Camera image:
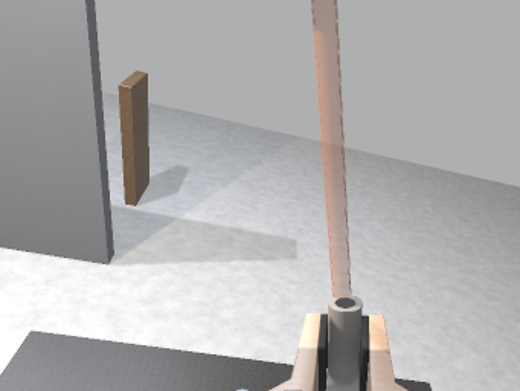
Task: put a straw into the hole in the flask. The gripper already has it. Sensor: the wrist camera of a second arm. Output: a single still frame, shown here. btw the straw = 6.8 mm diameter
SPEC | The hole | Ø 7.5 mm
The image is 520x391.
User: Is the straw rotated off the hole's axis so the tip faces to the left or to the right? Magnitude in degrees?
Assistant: 5 degrees right

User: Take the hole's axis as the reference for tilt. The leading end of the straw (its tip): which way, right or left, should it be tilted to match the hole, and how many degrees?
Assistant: Left, 5°

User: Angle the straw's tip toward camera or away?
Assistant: away

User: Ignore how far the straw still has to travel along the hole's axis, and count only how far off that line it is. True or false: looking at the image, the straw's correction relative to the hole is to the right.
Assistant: True

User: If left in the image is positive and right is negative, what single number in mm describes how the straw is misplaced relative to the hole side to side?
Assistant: +1 mm

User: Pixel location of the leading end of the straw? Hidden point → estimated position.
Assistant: [341, 294]

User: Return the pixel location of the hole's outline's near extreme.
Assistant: [345, 308]

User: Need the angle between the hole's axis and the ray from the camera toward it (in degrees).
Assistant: 60

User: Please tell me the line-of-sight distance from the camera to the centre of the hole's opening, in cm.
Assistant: 16.8 cm

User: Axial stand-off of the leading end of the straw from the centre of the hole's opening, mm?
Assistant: 3 mm

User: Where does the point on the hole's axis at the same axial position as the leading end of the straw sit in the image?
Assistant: [345, 296]

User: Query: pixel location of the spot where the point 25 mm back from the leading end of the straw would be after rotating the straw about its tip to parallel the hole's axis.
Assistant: [343, 226]

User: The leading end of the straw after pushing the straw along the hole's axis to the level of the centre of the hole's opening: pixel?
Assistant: [341, 301]
